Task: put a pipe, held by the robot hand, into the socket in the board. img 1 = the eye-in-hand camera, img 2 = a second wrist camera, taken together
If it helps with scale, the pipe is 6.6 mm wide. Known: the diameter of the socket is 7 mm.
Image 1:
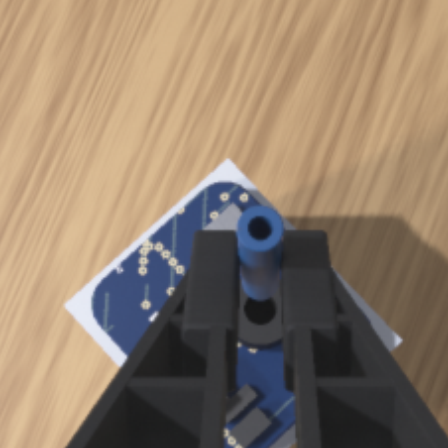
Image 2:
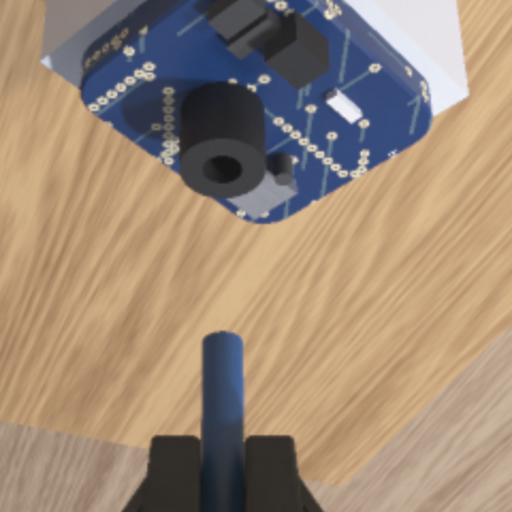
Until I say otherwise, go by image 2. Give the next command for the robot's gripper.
It's lined up and straight, so push it straight in.
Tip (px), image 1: [260, 282]
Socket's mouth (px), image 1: [260, 308]
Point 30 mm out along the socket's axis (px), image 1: [260, 287]
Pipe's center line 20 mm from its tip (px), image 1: [260, 262]
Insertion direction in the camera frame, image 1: [0.00, 0.19, 0.98]
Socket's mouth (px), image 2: [222, 169]
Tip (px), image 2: [222, 342]
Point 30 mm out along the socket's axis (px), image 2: [222, 312]
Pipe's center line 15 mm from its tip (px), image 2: [222, 425]
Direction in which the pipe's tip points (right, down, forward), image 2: [0.00, -0.87, 0.49]
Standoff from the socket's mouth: 36 mm
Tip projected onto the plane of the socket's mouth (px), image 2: [222, 169]
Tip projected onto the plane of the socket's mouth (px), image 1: [260, 308]
